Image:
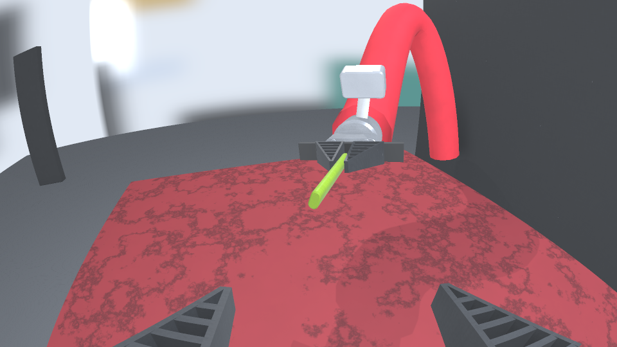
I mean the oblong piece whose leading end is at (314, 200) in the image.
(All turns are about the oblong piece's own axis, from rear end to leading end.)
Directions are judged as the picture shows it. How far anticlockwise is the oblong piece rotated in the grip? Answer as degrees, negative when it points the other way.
-22
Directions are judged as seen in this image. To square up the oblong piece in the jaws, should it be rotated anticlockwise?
Yes
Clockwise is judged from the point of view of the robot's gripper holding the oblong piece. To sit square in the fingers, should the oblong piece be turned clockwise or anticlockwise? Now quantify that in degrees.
Clockwise, 22°
